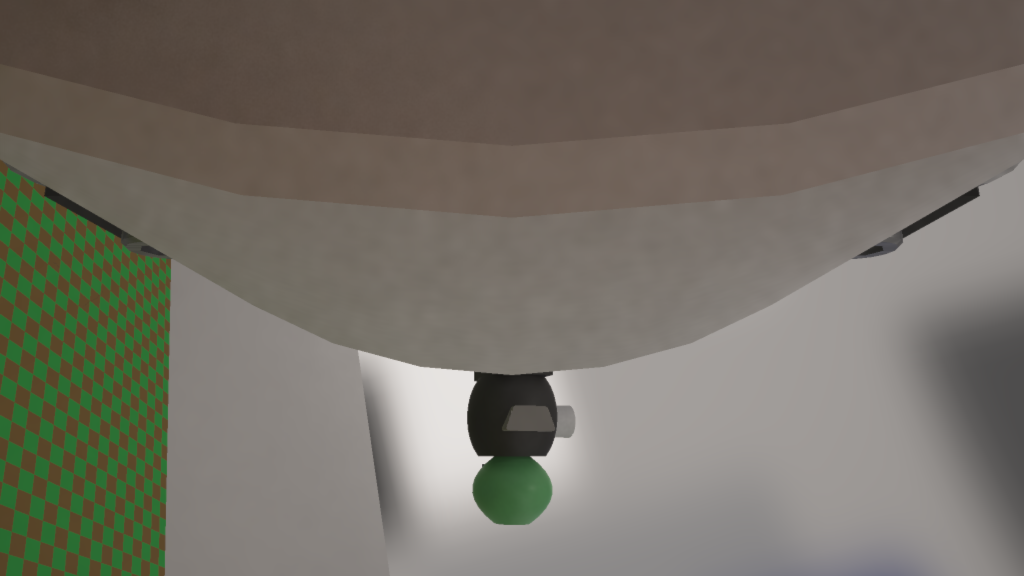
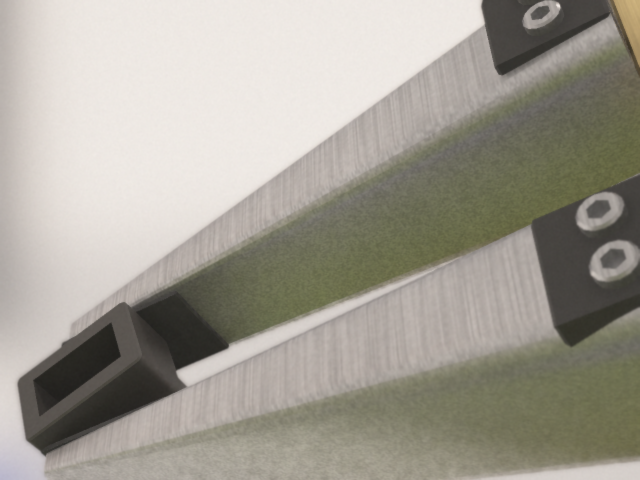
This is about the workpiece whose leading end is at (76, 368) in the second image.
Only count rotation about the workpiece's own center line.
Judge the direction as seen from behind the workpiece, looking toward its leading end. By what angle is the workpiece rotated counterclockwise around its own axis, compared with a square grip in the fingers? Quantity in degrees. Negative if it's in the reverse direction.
-19

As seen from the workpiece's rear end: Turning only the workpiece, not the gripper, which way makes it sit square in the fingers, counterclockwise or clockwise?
Counterclockwise

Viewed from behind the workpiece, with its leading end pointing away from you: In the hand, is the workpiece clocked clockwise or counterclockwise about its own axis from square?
Clockwise

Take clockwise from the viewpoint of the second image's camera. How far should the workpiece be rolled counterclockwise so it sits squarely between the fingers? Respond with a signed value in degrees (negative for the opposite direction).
-19
